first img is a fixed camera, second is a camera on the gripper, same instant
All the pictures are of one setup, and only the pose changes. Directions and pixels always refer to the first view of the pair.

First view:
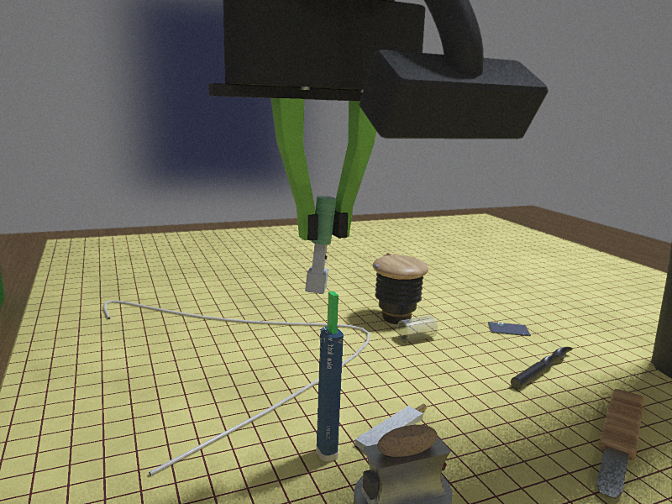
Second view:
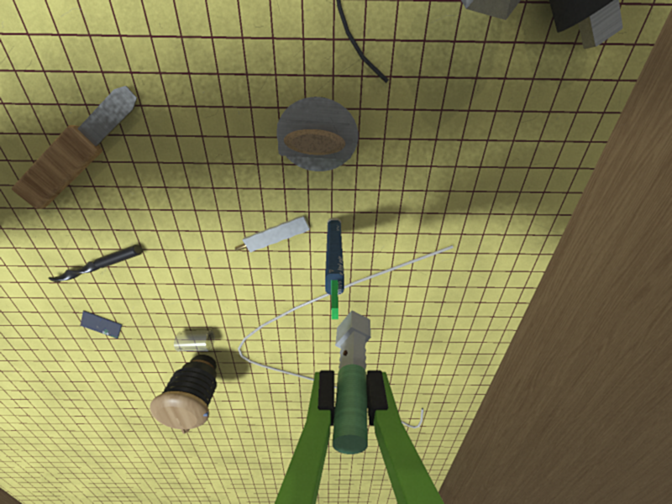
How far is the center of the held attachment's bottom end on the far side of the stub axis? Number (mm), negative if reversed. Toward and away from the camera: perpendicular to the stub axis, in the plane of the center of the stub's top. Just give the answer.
+0.7

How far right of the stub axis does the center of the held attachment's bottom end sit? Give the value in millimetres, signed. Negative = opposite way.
-10.6

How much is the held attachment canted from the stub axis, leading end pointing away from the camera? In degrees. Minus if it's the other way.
-2

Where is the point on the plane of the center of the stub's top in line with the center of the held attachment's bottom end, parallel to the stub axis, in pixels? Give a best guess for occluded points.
x=315, y=292

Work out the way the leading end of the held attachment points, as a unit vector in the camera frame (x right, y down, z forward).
[-0.12, 0.96, 0.24]

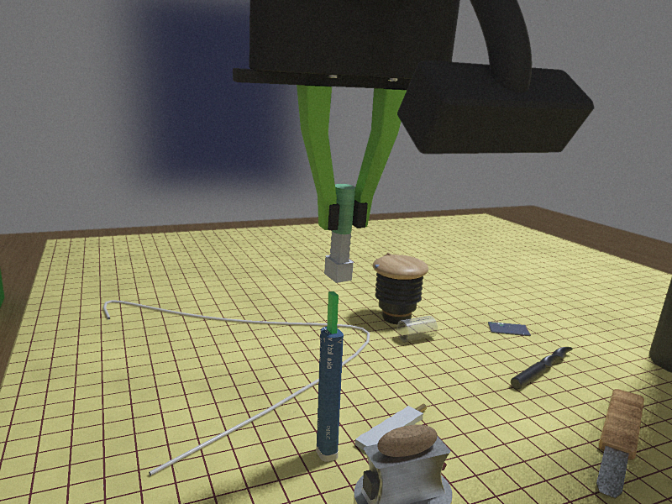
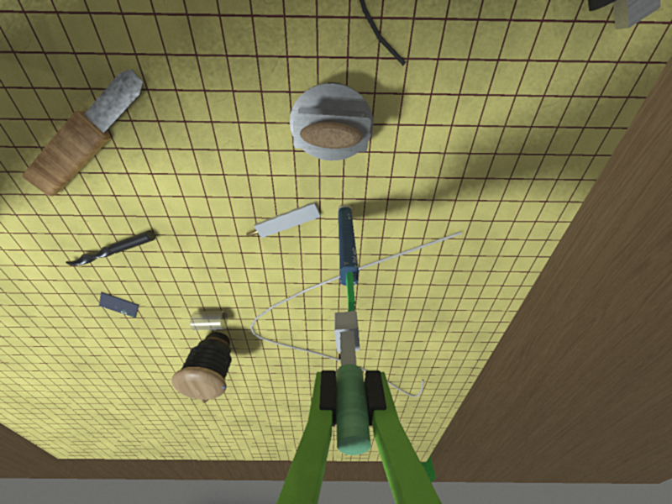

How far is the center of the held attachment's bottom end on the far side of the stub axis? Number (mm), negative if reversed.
+2.3

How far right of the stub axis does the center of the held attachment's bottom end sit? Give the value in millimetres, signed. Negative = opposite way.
+2.3

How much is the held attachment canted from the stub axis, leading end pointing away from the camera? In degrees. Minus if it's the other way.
+4

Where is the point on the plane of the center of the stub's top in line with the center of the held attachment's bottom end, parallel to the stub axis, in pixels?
x=337, y=292

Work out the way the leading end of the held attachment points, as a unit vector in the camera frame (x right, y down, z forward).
[-0.07, 0.93, 0.35]

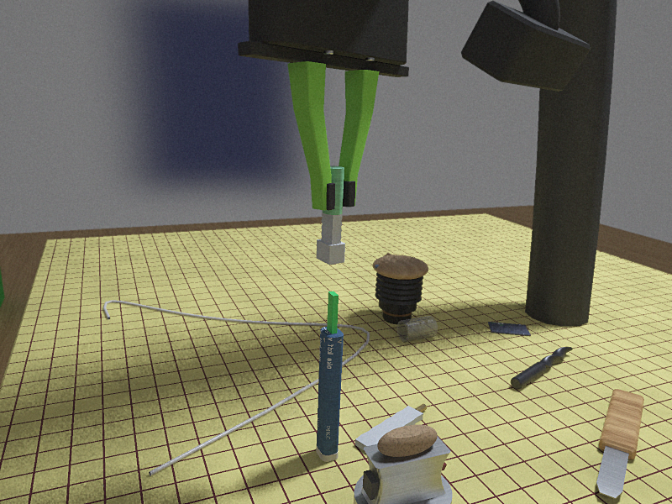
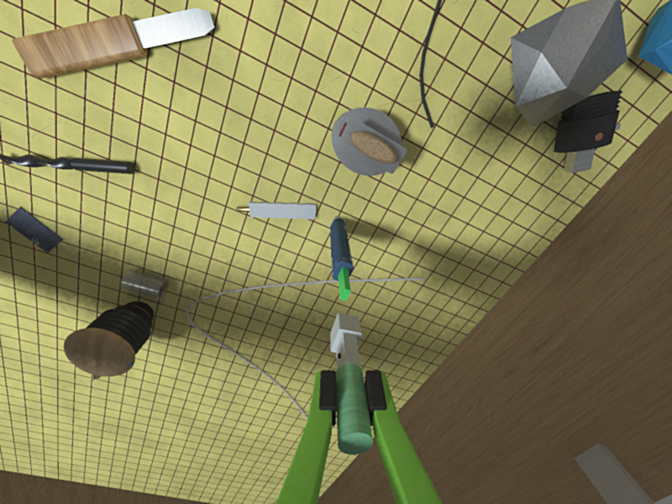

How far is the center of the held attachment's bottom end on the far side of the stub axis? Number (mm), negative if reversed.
+4.7

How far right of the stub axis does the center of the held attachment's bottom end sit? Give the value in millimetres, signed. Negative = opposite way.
-2.7

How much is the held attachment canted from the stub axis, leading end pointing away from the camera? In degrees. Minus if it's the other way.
0

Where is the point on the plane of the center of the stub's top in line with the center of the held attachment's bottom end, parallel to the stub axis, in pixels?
x=329, y=290

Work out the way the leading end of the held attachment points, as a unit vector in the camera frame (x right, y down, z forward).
[-0.04, 0.96, 0.28]
